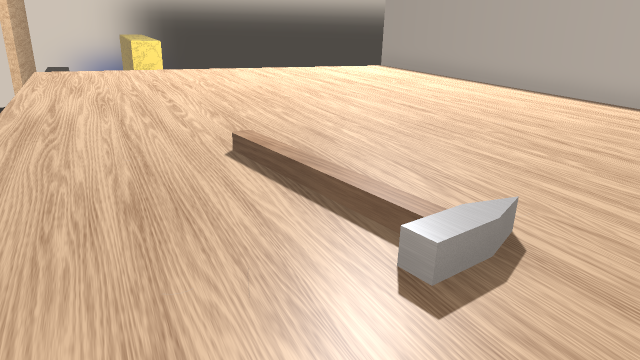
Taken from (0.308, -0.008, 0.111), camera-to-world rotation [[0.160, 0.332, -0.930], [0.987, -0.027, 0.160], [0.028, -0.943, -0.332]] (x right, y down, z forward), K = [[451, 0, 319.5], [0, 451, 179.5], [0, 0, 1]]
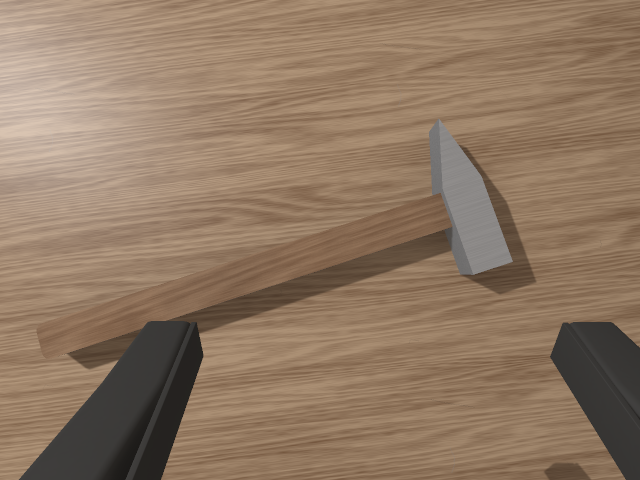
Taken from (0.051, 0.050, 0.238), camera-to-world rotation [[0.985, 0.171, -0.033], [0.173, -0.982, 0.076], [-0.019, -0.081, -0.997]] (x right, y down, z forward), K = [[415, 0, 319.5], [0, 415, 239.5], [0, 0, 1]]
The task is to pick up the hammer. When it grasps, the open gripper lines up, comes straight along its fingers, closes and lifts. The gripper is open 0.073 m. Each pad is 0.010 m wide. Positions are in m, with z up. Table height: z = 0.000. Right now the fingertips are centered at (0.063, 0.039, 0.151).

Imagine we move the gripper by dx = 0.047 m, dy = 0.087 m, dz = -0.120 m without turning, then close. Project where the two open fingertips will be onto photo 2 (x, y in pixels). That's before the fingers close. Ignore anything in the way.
(396, 146) and (541, 145)

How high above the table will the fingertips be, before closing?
0.031 m

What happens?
The fingers miss it, and close on air.

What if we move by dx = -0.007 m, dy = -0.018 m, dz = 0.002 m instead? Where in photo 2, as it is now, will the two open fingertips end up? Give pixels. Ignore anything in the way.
(145, 426) and (514, 428)

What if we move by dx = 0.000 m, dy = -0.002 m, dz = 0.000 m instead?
(198, 348) and (554, 349)
